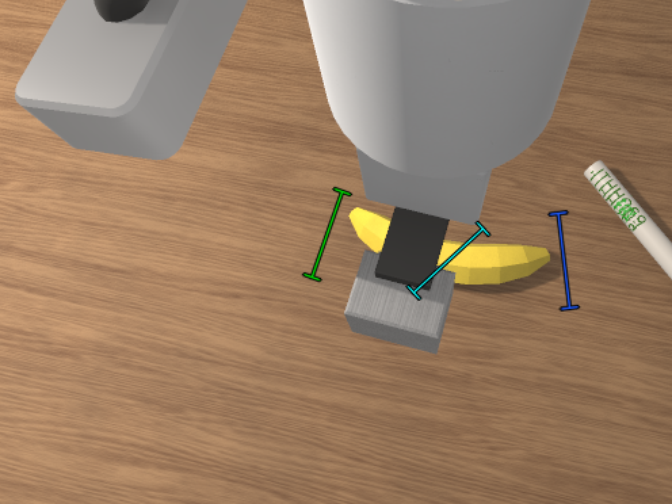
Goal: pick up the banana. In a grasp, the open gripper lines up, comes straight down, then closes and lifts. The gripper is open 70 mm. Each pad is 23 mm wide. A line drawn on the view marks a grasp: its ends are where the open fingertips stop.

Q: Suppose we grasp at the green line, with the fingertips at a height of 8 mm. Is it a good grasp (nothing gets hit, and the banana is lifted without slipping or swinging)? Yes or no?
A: No
